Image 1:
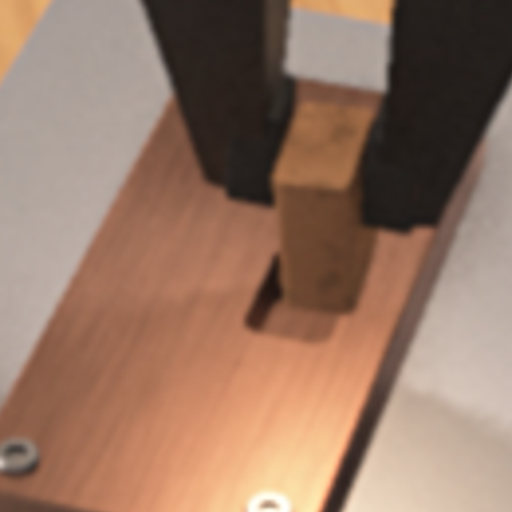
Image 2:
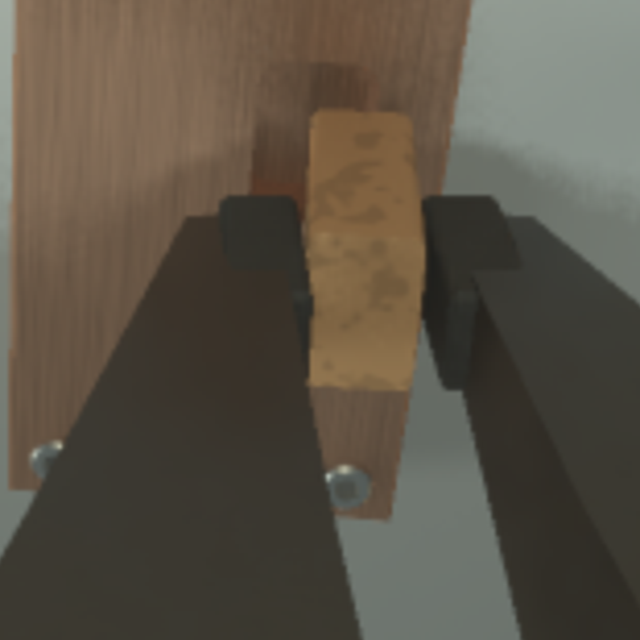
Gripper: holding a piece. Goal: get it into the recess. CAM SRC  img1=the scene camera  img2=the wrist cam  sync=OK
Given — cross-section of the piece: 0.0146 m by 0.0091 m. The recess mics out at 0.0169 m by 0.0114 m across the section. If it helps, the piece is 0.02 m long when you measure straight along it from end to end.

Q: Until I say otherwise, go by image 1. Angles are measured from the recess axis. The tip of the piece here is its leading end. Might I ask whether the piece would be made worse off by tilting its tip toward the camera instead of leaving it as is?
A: No
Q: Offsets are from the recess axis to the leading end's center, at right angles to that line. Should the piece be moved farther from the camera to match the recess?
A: Yes
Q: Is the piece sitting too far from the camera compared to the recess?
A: No
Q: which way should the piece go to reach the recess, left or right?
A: left
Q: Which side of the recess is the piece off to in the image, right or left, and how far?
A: Right, 4 mm
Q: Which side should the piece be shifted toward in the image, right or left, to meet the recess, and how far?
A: Left, 4 mm
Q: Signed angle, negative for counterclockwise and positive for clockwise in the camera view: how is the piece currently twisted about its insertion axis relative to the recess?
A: -3.2°
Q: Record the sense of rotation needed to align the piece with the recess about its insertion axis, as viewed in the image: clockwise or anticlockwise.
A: clockwise
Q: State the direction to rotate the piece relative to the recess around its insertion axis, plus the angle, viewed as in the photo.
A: clockwise, 3.2°
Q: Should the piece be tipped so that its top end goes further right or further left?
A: right
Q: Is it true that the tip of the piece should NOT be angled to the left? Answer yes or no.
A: no
